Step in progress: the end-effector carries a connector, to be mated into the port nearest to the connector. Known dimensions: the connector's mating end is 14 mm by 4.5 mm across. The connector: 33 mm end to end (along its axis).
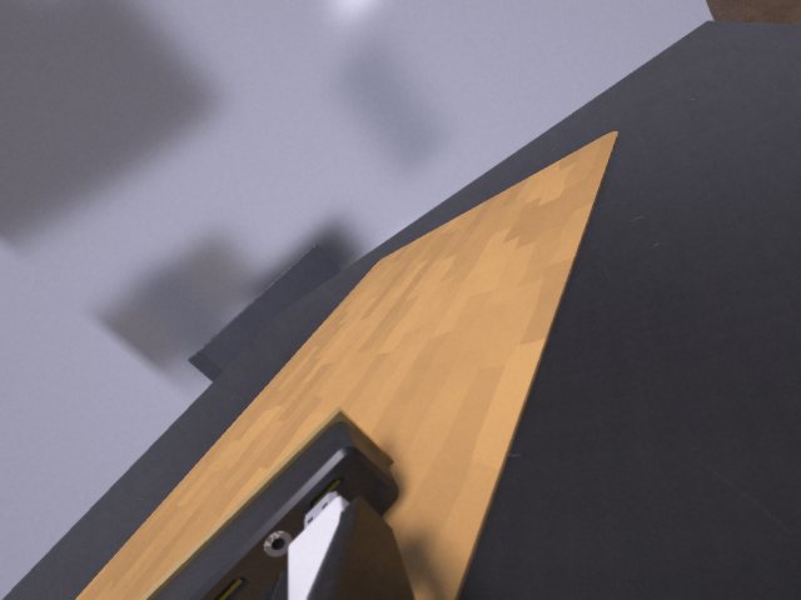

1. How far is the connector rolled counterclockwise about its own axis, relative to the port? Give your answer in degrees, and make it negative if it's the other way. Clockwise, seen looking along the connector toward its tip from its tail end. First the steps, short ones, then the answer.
Across its tip, its midline runs from (305, 523) to (337, 491)
Matched to the port, that would run from (305, 523) to (337, 492)
So it's rolled about 1° counterclockwise
=> 1
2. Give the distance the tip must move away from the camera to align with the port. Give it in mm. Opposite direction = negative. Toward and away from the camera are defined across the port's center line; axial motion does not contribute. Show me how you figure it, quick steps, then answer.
Tip at (321, 507), port at (327, 494)
Gap along the axis ≈ 2.7 mm
Pushed straight in, it lands at (320, 502)
Its miss has a component of 5.7 px away from the camera
Scale that way ≈ 2.73 px/mm
Offset = 5.7 / 2.73 = 2.1 mm
=> -2.1
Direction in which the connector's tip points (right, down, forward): [-0.29, -0.14, 0.95]
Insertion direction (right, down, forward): [-0.31, -0.10, 0.95]
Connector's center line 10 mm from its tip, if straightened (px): (324, 528)
